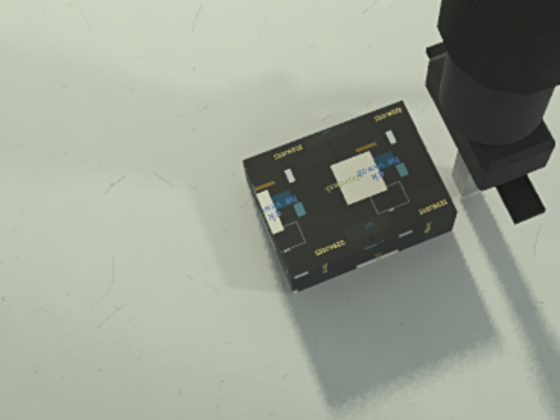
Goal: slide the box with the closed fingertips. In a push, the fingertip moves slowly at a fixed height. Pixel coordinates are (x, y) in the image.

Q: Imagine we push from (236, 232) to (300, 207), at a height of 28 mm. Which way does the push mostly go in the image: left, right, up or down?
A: right

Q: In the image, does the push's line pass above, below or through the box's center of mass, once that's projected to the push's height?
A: Through it

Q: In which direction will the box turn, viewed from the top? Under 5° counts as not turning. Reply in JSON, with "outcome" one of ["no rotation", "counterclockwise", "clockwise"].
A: {"outcome": "no rotation"}
